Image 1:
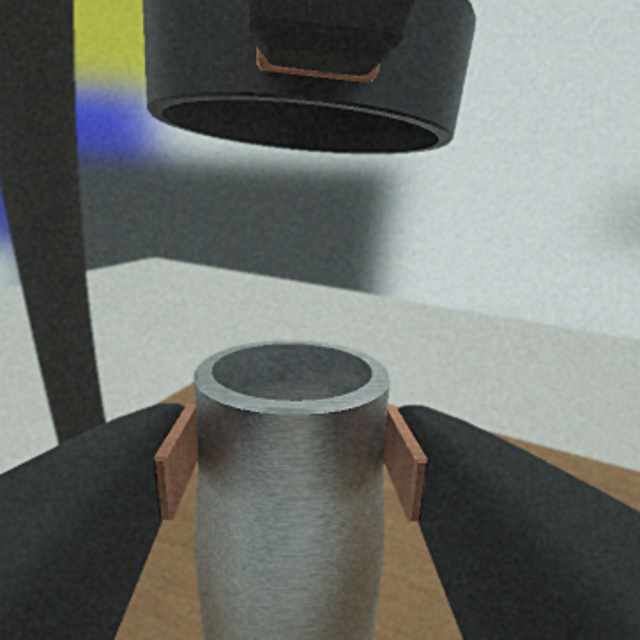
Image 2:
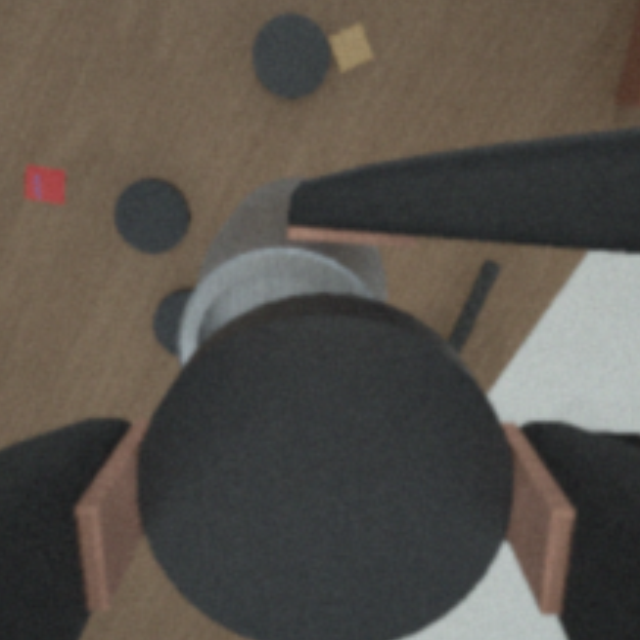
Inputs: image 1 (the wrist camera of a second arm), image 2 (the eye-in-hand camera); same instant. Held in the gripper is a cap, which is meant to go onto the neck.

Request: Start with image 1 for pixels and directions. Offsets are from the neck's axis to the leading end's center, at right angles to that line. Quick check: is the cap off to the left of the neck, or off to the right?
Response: It's off to the right.
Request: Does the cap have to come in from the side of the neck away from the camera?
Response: No
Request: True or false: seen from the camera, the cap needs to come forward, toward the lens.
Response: False
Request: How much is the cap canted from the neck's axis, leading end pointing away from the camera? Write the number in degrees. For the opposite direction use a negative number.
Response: -0.4
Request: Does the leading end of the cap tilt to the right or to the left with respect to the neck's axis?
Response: Left
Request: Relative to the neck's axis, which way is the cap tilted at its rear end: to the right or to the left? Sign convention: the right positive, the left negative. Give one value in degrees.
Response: 3.9
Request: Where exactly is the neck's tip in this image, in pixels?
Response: (292, 367)
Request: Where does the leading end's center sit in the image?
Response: (301, 133)
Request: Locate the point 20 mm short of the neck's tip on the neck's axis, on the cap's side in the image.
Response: (293, 263)
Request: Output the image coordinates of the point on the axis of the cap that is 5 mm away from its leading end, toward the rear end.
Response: (304, 93)
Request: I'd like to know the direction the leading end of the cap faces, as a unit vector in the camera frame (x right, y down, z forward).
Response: [-0.08, 0.92, 0.39]
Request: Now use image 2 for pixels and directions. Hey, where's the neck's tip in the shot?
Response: (283, 353)
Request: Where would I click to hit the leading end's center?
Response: (325, 454)
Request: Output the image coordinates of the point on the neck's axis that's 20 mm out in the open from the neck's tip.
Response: (276, 397)
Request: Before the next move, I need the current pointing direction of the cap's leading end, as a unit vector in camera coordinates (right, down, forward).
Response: [0.01, -0.32, 0.95]
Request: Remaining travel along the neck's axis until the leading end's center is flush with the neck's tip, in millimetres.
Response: 39.5 mm
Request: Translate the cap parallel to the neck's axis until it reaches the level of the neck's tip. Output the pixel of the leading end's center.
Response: (325, 351)
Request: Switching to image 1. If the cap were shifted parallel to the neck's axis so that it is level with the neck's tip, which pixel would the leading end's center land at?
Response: (296, 382)
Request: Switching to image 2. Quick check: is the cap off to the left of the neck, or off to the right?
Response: It's off to the right.
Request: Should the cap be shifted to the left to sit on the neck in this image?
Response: Yes
